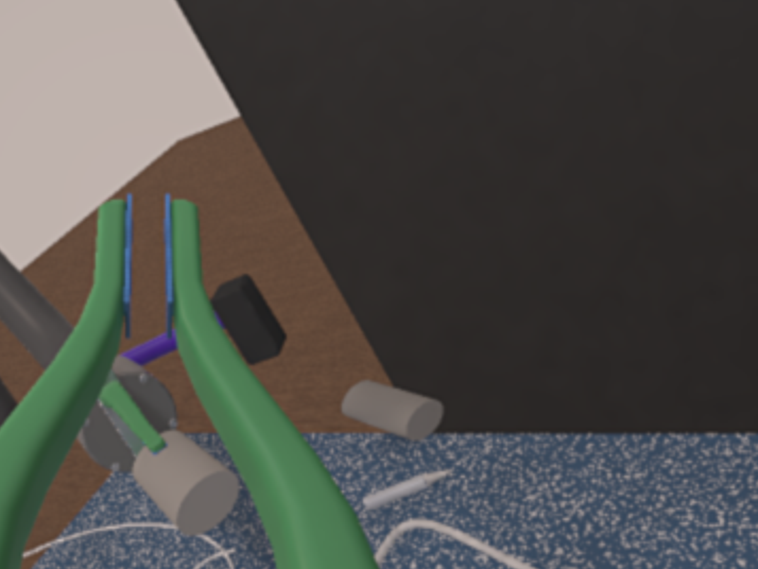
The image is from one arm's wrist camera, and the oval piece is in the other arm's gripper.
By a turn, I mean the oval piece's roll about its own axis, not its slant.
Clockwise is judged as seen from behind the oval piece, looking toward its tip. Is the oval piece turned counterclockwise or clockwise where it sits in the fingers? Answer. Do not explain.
Clockwise

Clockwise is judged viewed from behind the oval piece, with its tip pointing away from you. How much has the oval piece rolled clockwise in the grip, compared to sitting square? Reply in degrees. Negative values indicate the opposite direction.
6
